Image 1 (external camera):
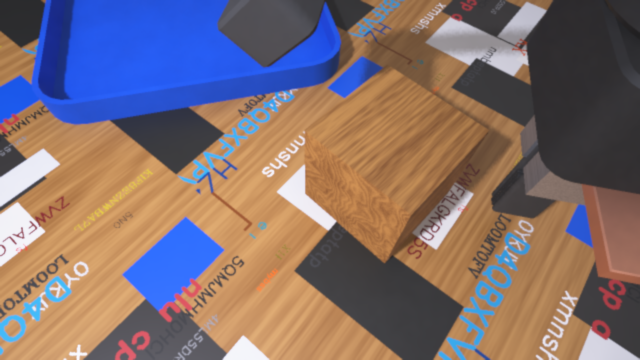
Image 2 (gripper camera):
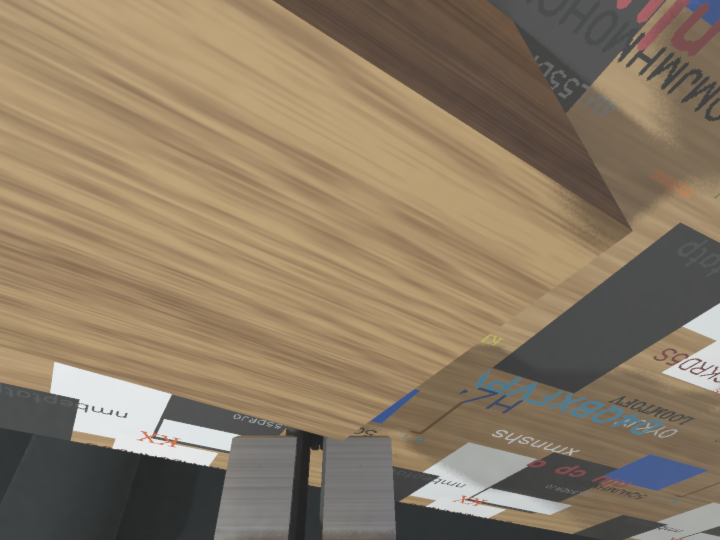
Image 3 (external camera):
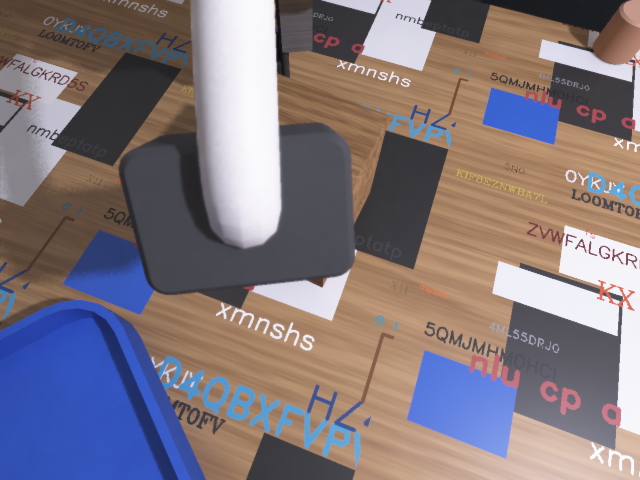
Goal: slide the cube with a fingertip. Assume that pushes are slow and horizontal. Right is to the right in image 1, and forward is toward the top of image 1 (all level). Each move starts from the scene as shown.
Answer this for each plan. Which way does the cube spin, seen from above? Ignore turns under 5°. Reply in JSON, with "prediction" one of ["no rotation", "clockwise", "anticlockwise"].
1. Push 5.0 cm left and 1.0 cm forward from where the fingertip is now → {"prediction": "anticlockwise"}
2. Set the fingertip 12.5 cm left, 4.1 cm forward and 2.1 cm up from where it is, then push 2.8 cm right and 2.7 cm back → {"prediction": "anticlockwise"}
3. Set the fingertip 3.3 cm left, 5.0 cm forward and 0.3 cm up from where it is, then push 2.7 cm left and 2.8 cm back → {"prediction": "no rotation"}
